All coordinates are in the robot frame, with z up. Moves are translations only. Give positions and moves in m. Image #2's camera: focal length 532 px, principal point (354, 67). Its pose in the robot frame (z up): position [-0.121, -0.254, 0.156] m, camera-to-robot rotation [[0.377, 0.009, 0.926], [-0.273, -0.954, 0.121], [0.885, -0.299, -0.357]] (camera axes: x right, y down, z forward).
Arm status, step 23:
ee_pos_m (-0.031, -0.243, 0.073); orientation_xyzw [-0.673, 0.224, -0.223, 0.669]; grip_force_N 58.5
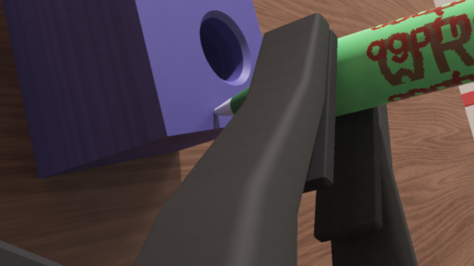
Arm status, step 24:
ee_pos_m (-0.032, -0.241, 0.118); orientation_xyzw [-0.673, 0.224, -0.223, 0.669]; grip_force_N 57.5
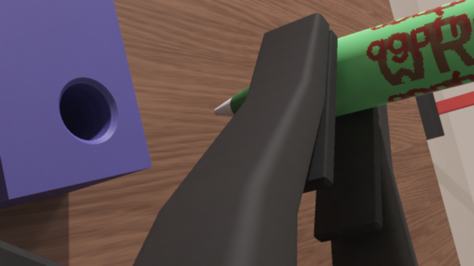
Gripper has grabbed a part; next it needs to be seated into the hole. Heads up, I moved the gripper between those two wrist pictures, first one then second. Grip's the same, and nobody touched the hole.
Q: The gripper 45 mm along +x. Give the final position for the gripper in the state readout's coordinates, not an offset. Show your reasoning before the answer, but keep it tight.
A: Now at (-0.032, -0.241, 0.118)
Move by (0.045, 0.000, 0.000)
x: -0.032 + 0.045 = 0.013
y: -0.241 + 0.000 = -0.241
z: 0.118 + 0.000 = 0.118
Answer: (0.013, -0.241, 0.118)
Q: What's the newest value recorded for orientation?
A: [-0.673, 0.224, -0.223, 0.669]
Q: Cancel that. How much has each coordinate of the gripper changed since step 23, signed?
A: (-0.001, 0.002, 0.045)
